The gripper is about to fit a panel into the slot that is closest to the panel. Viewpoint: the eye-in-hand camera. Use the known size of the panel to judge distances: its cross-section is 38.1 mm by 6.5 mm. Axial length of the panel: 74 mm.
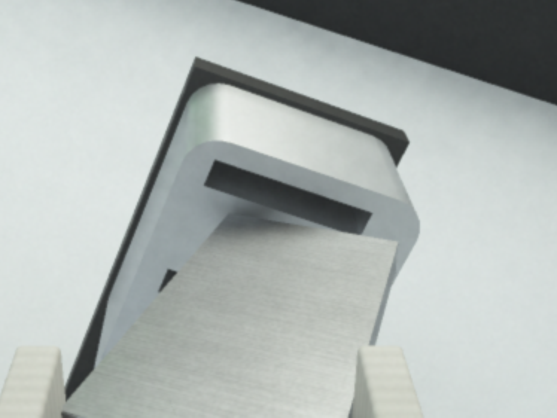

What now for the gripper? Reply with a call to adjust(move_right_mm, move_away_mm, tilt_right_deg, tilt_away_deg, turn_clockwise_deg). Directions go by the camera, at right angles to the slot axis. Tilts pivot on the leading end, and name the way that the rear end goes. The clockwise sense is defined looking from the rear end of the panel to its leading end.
adjust(-3.0, -6.9, 18, 13, 21)
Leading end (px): (309, 240)
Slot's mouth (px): (288, 199)
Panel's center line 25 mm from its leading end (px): (280, 293)
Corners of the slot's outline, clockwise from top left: (214, 159), (372, 212), (359, 237), (203, 185)
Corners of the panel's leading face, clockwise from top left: (228, 212), (398, 241), (396, 269), (228, 239)
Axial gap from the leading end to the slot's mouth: 6.9 mm
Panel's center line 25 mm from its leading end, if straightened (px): (324, 315)
